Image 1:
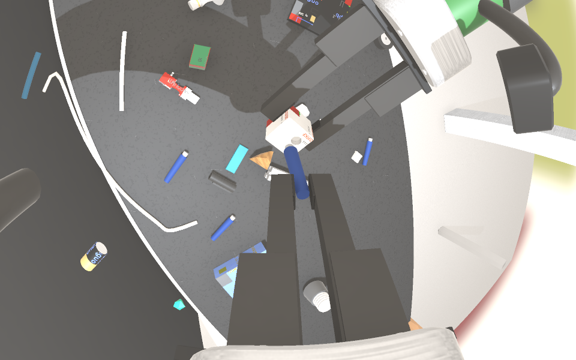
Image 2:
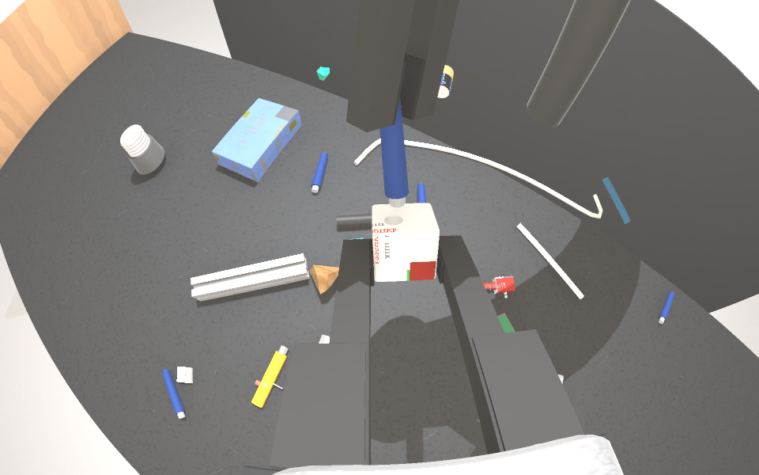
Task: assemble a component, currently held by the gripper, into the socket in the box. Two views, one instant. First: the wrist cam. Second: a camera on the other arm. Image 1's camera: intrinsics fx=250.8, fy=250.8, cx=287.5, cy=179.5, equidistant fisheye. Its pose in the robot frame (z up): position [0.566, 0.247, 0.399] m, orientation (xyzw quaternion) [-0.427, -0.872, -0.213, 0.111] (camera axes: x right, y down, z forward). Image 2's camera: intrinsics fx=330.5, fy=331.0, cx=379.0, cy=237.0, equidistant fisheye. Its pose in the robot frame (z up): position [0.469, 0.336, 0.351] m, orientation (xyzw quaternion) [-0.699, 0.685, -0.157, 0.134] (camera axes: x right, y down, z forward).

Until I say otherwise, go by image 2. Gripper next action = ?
Swing the component's rear end 4° right and 8° away from the camera, pivoting on its leading end. Move the component 2 mm left and 6 mm toward the camera. Then guide it straight in.

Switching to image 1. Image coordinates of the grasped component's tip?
[289, 147]

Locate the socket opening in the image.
[296, 140]

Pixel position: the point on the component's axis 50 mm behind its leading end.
[302, 192]

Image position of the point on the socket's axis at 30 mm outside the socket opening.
[298, 165]

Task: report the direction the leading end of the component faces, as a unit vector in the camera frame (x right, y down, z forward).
[-0.16, -0.66, 0.73]

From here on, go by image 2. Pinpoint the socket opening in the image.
[393, 220]

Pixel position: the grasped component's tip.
[397, 203]

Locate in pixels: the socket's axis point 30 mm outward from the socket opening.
[392, 156]

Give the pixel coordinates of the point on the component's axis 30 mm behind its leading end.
[392, 142]

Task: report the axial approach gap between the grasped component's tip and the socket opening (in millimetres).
5 mm

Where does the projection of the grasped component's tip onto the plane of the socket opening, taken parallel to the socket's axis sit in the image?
[397, 213]

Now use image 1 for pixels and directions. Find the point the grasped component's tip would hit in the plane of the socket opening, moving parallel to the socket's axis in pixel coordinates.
[289, 143]

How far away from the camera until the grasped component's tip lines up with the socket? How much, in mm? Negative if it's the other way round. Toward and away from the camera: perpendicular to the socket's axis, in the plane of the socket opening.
-2
